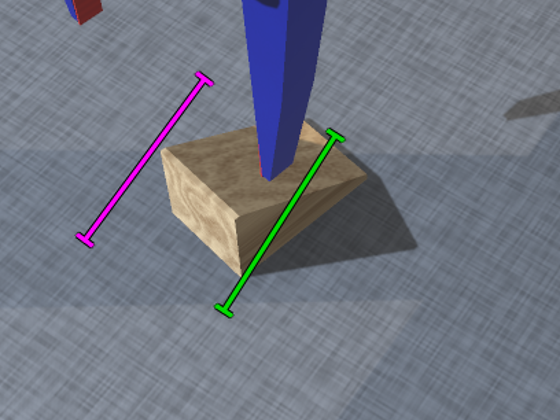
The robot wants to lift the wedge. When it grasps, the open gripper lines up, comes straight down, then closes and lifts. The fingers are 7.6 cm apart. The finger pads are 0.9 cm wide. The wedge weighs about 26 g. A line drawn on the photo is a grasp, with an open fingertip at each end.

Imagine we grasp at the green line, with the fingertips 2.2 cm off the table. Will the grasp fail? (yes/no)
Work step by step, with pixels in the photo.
Open fingertips: (223, 310) and (335, 135)
Way in: clear.
The fingers overlap it by 0.8 cm from their tips.
They meet a corner or a slope.
That's too steep for friction to hold.
Answer: yes
